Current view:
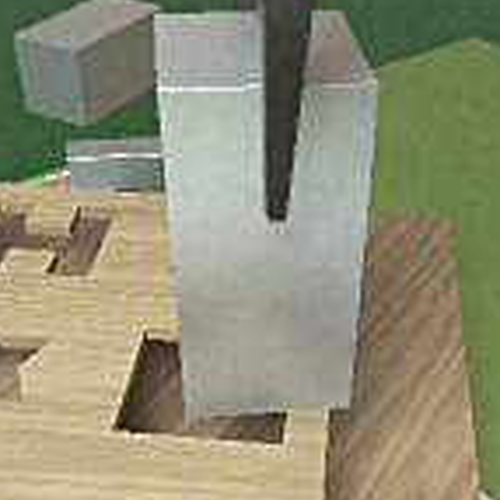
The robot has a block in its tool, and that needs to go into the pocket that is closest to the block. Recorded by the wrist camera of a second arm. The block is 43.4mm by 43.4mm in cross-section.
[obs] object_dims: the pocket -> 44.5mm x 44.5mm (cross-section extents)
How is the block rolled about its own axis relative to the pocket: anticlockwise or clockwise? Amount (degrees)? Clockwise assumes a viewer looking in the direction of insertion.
12 degrees anticlockwise
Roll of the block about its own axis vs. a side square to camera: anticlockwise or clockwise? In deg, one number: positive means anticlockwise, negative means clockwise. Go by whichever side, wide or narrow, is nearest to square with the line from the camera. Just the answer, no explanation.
6
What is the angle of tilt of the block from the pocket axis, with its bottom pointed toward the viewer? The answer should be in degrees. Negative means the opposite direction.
0
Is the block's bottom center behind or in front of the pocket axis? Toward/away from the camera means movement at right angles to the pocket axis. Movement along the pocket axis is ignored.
behind
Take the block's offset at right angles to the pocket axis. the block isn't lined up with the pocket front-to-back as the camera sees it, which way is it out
back, away from the camera
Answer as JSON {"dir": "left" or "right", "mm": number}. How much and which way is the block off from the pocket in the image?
{"dir": "right", "mm": 14.1}
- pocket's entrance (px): x=209, y=382
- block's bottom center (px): x=260, y=362
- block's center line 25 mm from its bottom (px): x=259, y=287
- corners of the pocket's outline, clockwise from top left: x=146, y=327, x=295, y=339, x=282, y=444, x=111, y=431
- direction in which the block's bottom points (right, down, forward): [-0.02, 0.73, 0.69]
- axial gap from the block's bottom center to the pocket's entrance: 1.3 mm
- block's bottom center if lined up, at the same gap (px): x=209, y=378
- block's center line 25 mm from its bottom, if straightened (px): x=260, y=288
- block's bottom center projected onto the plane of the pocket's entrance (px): x=259, y=365
